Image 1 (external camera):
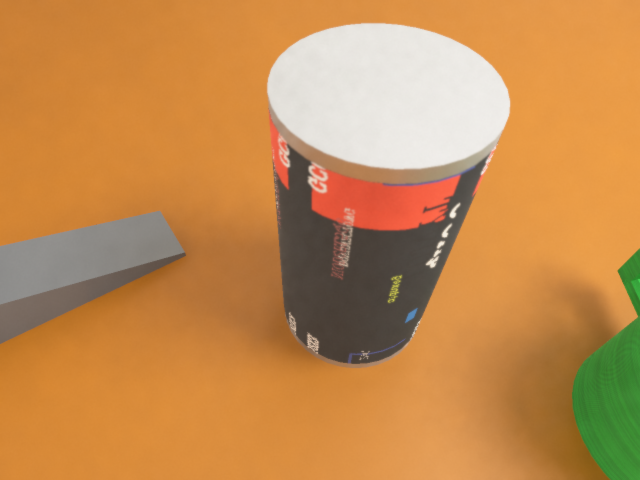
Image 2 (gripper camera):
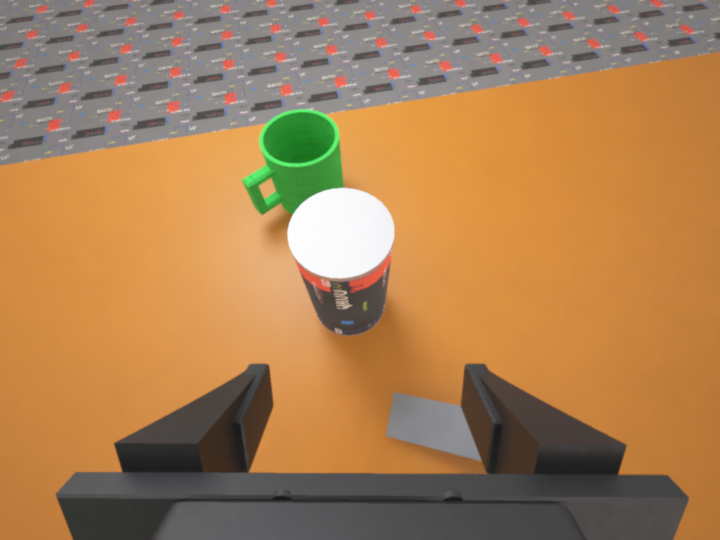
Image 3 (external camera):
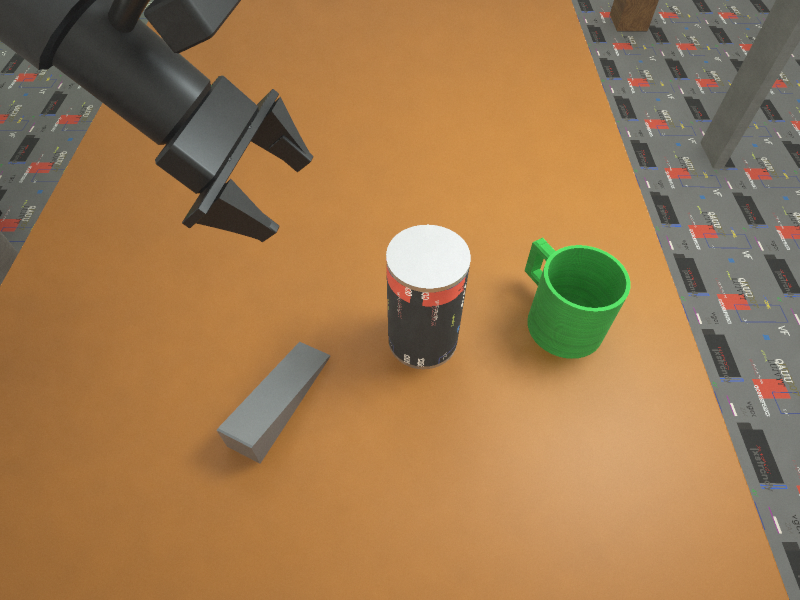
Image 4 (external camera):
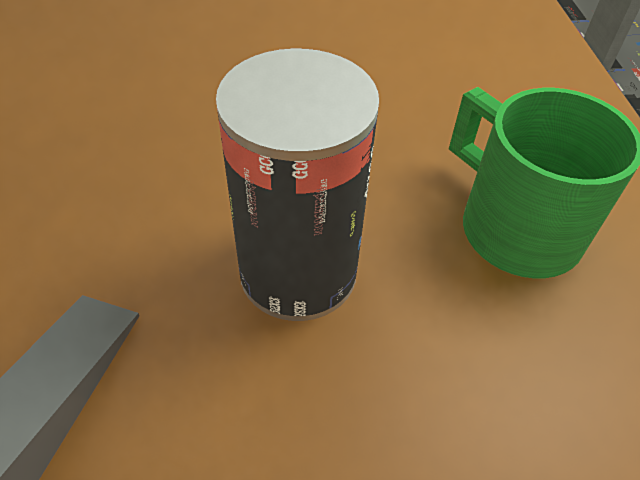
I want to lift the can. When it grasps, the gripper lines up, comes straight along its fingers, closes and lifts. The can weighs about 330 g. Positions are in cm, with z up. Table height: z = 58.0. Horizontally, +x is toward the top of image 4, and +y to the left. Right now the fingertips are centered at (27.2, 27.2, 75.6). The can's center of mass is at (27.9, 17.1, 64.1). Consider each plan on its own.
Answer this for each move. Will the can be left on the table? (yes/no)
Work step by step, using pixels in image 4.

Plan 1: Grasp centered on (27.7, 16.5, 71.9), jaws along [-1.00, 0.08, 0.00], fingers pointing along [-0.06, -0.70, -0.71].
Open fingertips: (304, 119) and (320, 17)
Their height above the table: 13.9 cm
Way in: clear.
Between the pads: nothing. They close 1.6 cm short of it.
Answer: yes

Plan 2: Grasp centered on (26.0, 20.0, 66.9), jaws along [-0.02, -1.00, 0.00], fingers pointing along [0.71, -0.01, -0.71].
Open fingertips: (152, 183) and (306, 188)
Their height above the table: 8.9 cm
Way in: a finger hits the can at (308, 167).
Answer: yes
